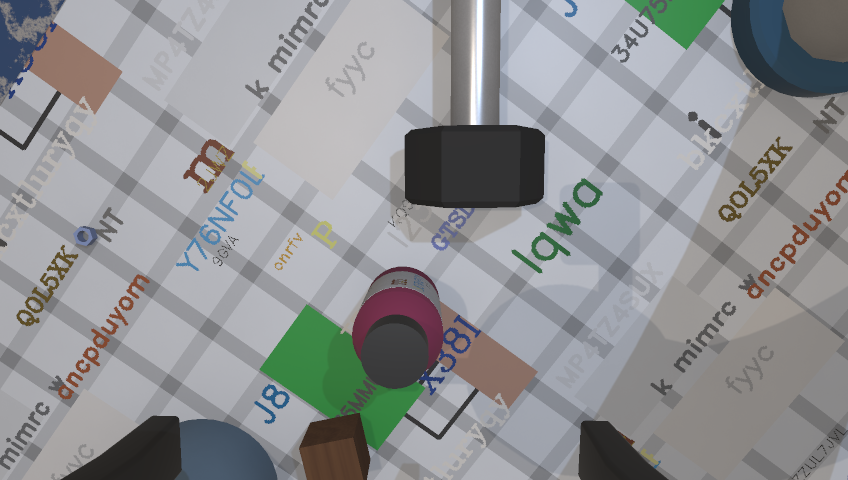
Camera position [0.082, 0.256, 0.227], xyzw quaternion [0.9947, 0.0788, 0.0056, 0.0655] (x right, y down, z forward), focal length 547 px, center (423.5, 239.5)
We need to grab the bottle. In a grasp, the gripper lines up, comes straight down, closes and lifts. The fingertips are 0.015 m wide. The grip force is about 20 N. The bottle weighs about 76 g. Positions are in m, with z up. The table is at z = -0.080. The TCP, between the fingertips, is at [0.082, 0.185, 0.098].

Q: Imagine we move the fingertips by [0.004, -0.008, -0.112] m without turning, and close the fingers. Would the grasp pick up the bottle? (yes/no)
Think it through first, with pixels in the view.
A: Open fingertips: [294, 339] and [514, 342]
Their height above the table: 0.066 m
Way in: clear.
The fingers overlap it by 0.024 m from their tips.
Width at the pads: 0.038 m
Once gripped, the pads press on it about 30° from head-on.
Weight: about 76 g
Center of mass: [399, 321], 0.001 m horizontally from the middle of where it's gripped
The pads can hold that.
Answer: yes
